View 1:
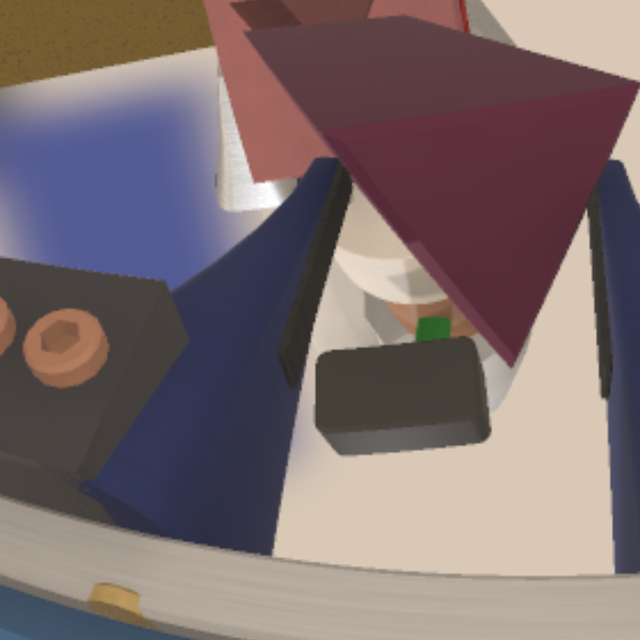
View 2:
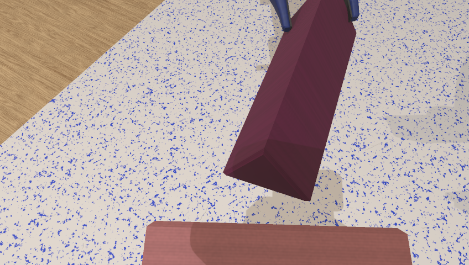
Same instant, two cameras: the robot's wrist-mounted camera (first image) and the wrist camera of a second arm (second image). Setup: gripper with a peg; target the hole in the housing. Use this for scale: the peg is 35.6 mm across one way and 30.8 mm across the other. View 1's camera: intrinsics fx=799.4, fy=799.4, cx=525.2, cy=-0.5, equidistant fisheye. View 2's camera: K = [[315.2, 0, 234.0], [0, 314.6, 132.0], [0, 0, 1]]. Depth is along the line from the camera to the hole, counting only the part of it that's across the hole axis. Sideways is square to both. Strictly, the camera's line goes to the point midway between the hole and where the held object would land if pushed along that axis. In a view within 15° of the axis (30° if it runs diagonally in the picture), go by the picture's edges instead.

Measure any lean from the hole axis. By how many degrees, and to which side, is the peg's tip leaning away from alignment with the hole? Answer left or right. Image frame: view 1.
12 degrees, left
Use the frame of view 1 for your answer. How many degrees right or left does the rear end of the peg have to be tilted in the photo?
12° left.
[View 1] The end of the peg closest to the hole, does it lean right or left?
It leans left.
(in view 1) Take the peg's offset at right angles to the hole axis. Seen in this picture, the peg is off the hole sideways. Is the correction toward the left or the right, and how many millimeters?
Toward the left, 6.1 mm
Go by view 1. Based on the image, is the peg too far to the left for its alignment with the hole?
No
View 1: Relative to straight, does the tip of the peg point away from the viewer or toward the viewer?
away
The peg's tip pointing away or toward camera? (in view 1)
away
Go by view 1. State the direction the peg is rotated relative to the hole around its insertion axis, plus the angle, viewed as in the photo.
clockwise, 8°
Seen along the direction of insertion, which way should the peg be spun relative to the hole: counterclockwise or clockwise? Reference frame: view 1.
It should be spun counterclockwise.
